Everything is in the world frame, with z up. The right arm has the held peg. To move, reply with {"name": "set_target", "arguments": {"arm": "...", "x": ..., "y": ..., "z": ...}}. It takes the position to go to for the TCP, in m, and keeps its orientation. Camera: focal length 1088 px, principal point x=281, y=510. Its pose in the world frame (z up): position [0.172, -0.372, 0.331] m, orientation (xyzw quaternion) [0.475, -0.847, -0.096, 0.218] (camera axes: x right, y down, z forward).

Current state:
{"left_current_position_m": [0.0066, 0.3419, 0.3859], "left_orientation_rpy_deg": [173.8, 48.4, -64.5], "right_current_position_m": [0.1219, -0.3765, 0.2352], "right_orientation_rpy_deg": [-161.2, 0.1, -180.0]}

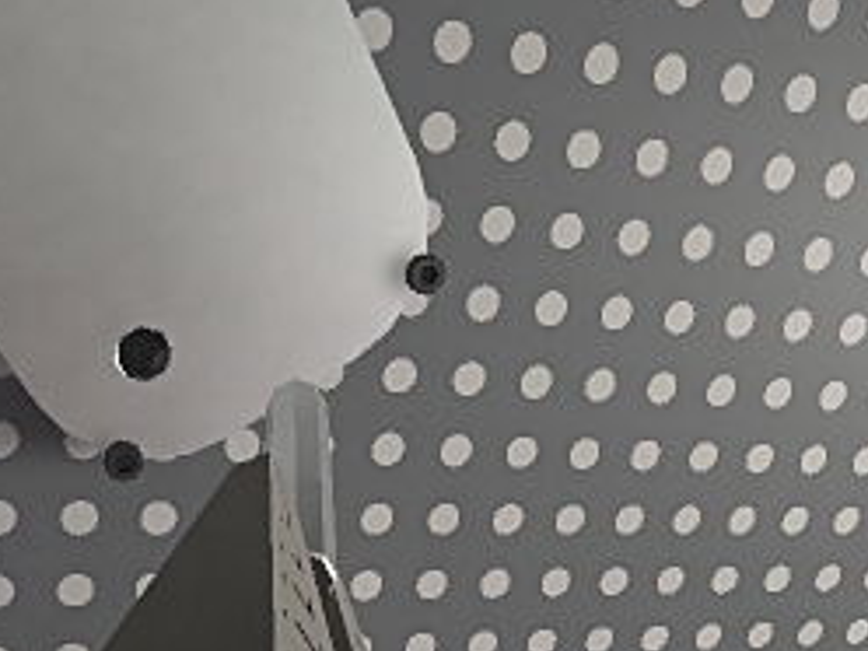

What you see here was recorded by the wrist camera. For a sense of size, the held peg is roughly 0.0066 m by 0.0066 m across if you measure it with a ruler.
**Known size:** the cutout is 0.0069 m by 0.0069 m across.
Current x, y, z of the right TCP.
[0.1219, -0.3765, 0.2352]

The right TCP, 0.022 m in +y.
{"name": "set_target", "arguments": {"arm": "right", "x": 0.1219, "y": -0.3545, "z": 0.2352}}
